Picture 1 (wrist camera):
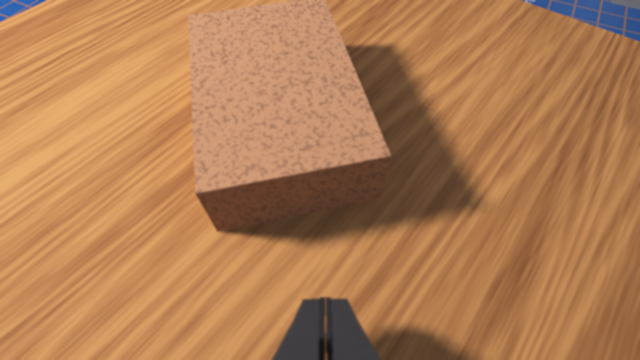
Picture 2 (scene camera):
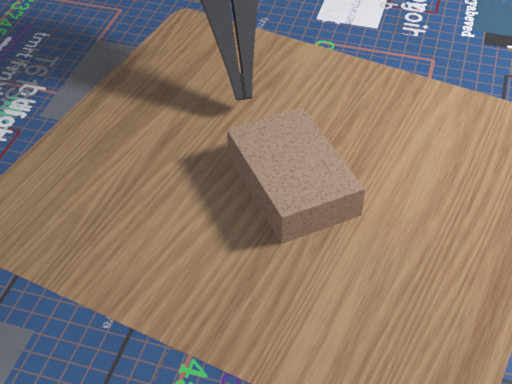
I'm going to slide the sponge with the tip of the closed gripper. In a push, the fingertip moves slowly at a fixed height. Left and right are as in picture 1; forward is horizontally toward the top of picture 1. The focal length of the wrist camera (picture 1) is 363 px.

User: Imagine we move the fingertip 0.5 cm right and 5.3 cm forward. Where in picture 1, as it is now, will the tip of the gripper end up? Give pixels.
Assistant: [339, 163]

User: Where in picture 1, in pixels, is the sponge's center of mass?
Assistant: [277, 99]

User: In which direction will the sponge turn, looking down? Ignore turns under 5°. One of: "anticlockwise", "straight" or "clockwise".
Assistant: anticlockwise

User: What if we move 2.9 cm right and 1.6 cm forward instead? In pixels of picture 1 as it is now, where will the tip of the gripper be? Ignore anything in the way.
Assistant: [420, 263]

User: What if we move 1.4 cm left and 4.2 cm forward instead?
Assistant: [281, 189]

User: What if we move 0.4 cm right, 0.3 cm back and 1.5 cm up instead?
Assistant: [343, 316]
